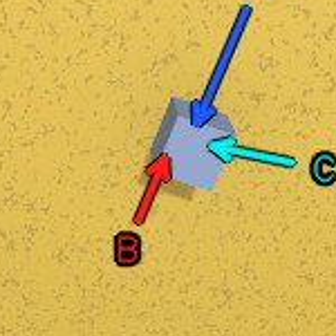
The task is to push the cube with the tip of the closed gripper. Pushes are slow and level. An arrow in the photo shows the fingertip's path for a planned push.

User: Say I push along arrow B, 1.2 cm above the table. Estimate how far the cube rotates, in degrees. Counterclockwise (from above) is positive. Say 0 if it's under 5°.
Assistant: -30
